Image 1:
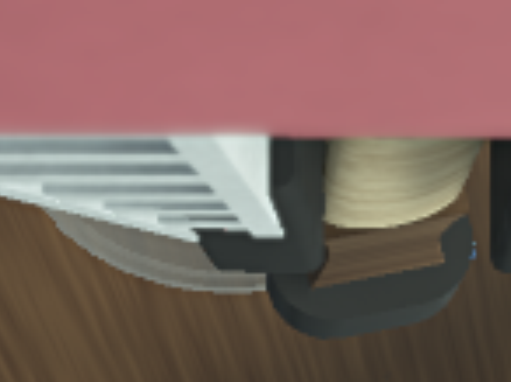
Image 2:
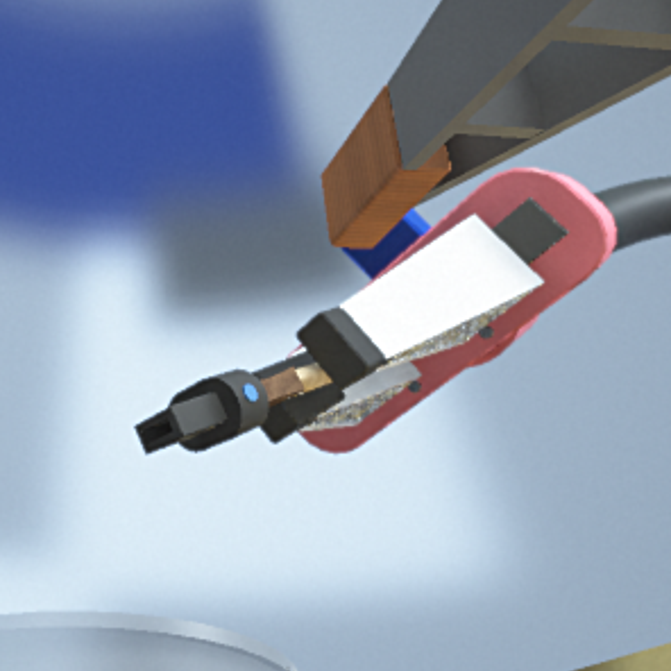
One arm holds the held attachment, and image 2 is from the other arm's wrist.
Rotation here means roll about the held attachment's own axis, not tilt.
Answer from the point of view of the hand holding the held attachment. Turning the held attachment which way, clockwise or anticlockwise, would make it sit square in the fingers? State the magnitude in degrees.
clockwise, 13°
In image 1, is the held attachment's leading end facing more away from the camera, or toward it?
away
